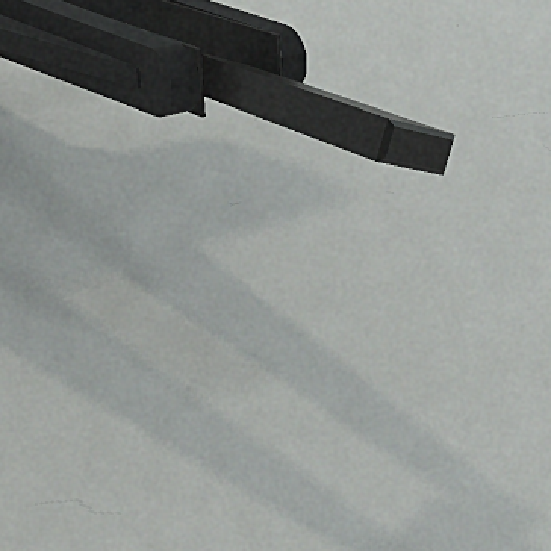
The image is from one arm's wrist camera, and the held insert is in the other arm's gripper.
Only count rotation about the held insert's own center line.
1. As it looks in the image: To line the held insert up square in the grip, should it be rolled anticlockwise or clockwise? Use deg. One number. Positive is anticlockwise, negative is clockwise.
22

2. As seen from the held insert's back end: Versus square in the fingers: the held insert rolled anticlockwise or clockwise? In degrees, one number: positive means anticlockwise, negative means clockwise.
22

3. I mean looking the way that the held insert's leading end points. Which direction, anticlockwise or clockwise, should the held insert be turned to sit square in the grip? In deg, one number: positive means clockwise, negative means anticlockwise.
22
